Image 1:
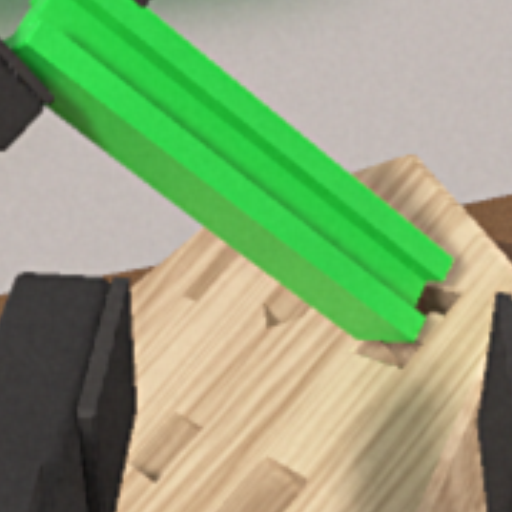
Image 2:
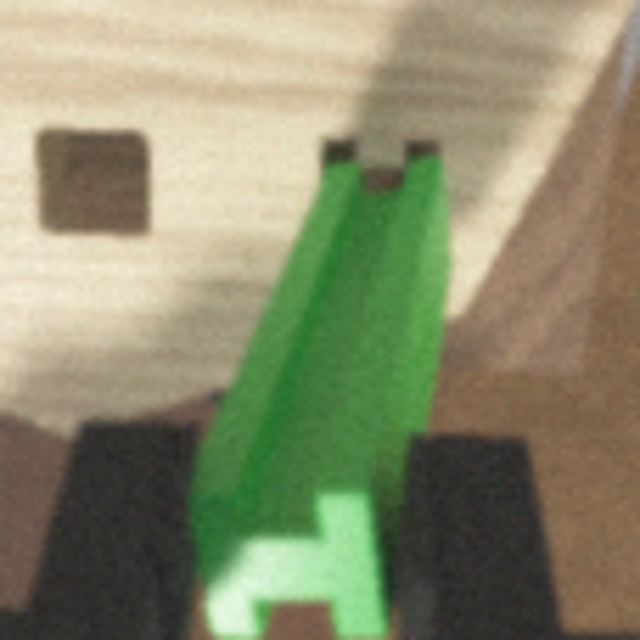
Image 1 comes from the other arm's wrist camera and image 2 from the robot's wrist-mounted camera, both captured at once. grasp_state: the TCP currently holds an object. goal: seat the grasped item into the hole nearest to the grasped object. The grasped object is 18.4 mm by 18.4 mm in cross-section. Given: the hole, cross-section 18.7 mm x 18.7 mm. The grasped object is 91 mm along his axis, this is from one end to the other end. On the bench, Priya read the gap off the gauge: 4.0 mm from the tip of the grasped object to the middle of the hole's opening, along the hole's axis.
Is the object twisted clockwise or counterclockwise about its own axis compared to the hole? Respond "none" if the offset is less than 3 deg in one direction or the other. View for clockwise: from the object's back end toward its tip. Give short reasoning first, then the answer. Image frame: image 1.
Across its tip, its midline runs from [387, 340] to [424, 263]
Matched to the hole, that would run from [382, 339] to [428, 264]
So it's rolled about 10° counterclockwise
Answer: counterclockwise

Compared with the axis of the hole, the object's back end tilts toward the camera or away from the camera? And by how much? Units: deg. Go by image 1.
toward, 2 deg

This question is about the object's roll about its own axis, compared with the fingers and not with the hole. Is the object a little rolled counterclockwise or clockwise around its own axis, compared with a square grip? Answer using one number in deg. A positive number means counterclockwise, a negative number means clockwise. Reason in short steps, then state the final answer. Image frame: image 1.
Across its tip, its midline runs from [387, 340] to [424, 263]
Square in the fingers, that would run from [383, 339] to [428, 264]
So it's rolled about 10° counterclockwise
Answer: 10

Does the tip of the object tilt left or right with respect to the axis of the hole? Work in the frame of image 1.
right

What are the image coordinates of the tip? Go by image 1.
[406, 301]

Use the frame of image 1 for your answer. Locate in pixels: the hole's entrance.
[405, 321]

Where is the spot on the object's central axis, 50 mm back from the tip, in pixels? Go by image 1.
[215, 152]

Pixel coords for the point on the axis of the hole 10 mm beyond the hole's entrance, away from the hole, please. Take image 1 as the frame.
[375, 289]

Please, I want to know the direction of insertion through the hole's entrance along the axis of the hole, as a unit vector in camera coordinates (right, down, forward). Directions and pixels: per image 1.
[0.63, 0.70, 0.33]

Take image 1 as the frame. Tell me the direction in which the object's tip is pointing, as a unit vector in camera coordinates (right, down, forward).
[0.72, 0.59, 0.36]

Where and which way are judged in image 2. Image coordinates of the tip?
[391, 214]

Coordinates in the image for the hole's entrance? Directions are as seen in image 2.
[377, 193]

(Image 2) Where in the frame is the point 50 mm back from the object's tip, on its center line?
[347, 367]

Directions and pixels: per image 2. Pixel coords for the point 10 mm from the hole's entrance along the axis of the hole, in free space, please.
[379, 218]

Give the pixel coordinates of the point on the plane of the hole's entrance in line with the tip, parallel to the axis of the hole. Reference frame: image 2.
[390, 204]

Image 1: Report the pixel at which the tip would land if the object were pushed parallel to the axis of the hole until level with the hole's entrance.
[418, 314]

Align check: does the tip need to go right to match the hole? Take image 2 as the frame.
no

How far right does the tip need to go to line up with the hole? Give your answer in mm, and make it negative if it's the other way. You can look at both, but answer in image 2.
-2.0

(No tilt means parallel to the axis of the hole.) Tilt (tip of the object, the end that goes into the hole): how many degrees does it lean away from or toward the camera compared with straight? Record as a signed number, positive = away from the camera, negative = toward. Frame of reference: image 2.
2°

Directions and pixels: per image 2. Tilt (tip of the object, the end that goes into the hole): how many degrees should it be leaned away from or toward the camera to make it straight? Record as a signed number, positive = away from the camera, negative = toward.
-2°

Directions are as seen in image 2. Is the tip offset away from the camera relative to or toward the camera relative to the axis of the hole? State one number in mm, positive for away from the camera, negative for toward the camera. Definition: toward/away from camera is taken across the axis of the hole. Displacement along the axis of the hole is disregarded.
2.1

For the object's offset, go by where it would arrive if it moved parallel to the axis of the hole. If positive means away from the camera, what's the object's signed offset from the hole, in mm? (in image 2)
+2.1 mm
